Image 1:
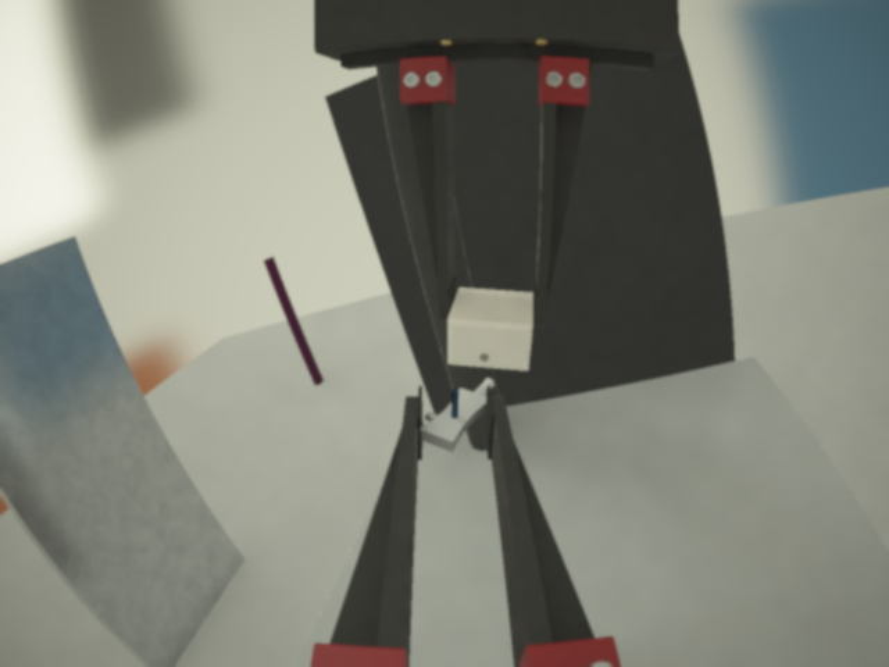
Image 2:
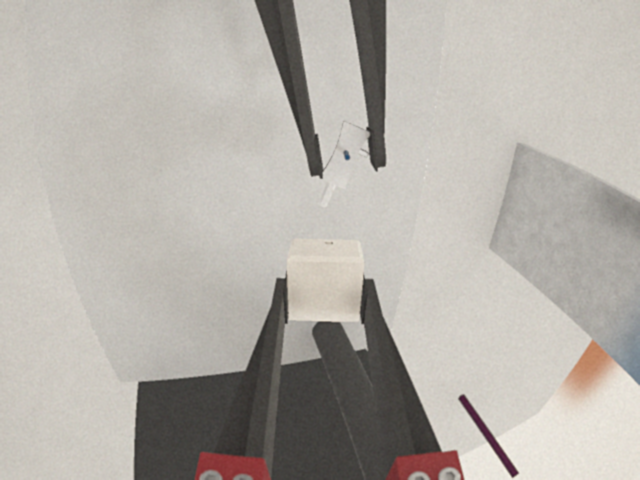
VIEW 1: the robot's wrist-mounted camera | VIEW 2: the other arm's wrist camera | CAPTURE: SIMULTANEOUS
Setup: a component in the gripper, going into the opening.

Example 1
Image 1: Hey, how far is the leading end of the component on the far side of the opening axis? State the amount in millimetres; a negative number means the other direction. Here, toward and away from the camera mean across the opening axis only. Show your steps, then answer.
Image 1: tip at [489, 382], opening at [484, 357]
Image 2: tip at [322, 205], opening at [329, 242]
Let g be the gap along the axis, d the offset away from image 1's camera, and s the offset to the right in image 1
s ≈ 3.5 mm
In image 1 it looks 8.4 mm out along the axis: 0.52 g + 0.86 d - 0.02 s = 8.4
In image 2 it looks 15.9 mm out along the axis: 0.9 g + 0.43 d + 0.03 s = 15.9
Solving: g = 18.1 mm, d = -1.1 mm
Final answer: -1.1

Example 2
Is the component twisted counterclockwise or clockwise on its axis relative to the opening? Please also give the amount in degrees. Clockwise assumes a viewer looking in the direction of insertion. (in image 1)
Unclear from this view: probably between 31 deg clockwise and 7 deg counterclockwise. I'd look again from closer, or from another side.

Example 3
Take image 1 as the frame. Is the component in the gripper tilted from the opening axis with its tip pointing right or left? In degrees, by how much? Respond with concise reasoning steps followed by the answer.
Tip at [489, 382]
30 mm back along its center line: [446, 428]
If it were straight, that would be at [481, 436]
The difference has a component of 35.6 px left
At about 3.26 px/mm, that's 35.6 / 3.26 = 10.9 mm
Its back end leans asin(10.9 / 30) = 21° that way, so its tip points right
Final answer: right, 21 deg
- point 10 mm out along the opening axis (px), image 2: [329, 222]
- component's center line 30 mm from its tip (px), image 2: [350, 141]
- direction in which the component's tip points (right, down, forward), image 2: [-0.38, 0.83, 0.40]
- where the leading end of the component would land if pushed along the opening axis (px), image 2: [321, 243]
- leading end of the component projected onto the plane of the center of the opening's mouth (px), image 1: [493, 356]
